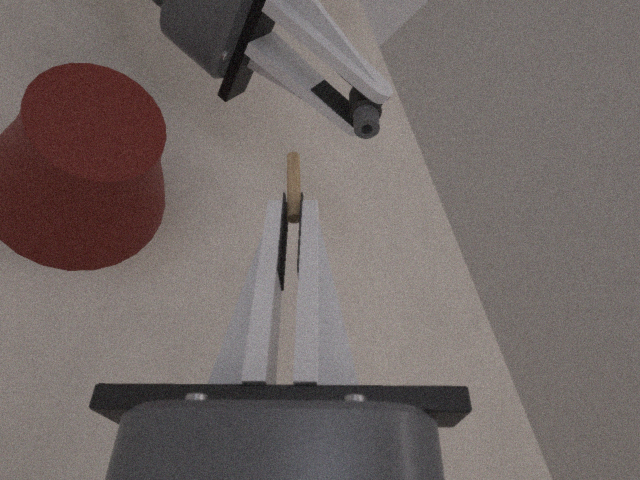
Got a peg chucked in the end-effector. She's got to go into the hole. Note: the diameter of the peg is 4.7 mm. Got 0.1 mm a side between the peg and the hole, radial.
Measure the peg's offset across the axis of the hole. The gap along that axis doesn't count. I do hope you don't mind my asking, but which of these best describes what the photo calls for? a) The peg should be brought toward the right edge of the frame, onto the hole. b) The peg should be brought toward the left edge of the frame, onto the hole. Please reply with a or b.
a

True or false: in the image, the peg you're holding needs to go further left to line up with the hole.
False

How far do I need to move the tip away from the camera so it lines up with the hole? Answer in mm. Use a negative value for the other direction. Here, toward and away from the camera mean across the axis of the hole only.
10.4

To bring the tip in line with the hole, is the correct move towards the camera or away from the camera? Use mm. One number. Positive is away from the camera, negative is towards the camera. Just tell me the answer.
10.4

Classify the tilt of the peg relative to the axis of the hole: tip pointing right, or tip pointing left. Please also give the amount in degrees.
Left, 3°

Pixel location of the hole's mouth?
(366, 129)

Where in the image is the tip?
(293, 156)

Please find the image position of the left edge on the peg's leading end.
(286, 157)

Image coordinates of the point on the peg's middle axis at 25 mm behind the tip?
(293, 208)

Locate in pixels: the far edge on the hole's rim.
(366, 134)

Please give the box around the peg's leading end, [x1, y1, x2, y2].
[286, 151, 299, 161]

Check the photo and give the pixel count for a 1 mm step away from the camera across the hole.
1.9

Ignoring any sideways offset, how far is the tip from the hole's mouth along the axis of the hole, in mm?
26.0 mm

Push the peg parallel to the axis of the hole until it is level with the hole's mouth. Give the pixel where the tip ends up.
(296, 110)

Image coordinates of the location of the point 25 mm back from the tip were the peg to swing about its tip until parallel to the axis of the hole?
(289, 210)

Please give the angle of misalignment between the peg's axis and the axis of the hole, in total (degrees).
4°
